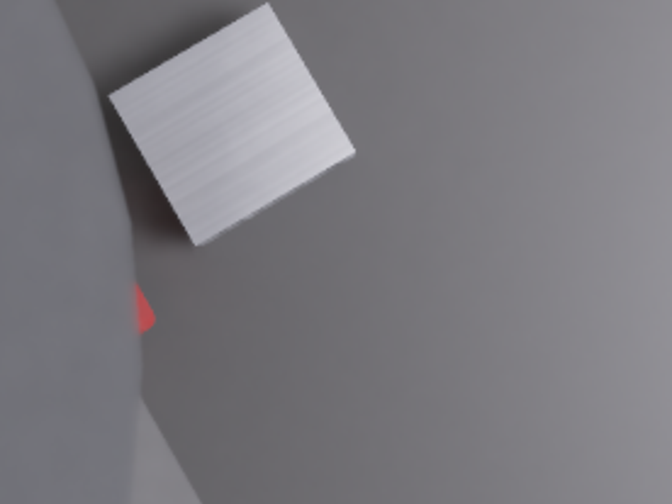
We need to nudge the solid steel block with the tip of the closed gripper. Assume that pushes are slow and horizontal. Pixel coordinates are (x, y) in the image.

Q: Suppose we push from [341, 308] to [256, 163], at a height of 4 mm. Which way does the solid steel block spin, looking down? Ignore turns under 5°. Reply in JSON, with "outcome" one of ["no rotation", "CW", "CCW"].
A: {"outcome": "no rotation"}
